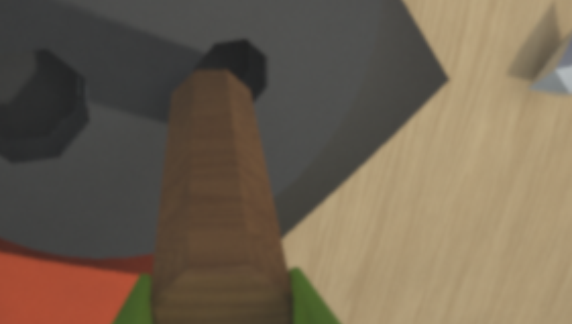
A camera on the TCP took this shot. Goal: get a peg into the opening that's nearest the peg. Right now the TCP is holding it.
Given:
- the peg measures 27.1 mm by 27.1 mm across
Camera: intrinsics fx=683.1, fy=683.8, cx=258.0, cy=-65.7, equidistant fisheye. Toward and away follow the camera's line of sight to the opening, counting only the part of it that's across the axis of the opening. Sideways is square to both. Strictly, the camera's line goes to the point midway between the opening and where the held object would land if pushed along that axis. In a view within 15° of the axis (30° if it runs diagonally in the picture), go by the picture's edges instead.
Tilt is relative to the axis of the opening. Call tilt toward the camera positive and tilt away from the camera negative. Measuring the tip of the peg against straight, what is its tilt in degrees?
-16°
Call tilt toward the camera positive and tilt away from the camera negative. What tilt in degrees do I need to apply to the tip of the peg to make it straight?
+16°
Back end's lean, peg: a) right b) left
b
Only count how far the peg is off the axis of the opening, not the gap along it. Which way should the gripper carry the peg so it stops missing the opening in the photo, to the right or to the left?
It should carry it to the right.
